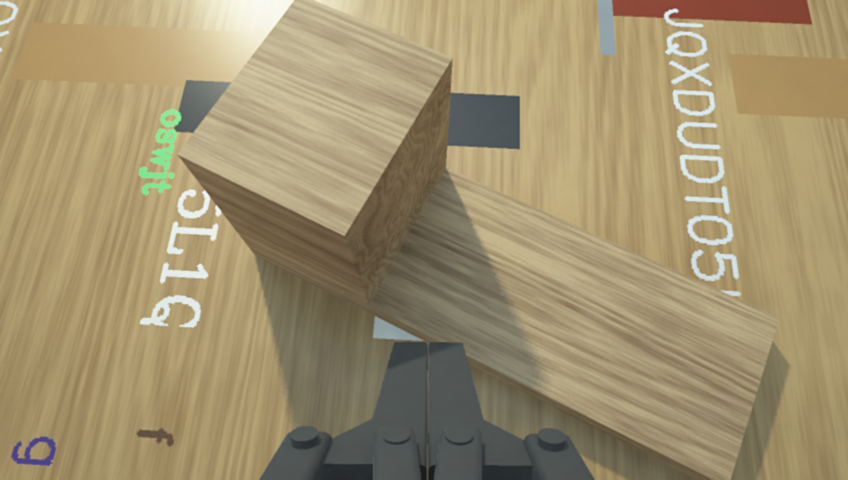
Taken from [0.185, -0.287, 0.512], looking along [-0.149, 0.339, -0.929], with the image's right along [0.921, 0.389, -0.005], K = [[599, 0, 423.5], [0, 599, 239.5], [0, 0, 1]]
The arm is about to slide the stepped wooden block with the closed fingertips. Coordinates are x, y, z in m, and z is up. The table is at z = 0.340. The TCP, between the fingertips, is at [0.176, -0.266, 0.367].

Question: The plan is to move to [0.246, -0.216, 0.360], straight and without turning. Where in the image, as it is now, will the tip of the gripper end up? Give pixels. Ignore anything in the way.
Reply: [751, 304]

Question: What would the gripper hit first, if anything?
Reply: Nothing

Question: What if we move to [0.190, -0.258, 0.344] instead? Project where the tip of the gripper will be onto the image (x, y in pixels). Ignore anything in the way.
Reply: [486, 380]

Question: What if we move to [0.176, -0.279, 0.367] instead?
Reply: [405, 427]

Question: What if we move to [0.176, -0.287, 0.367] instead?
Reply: [391, 459]
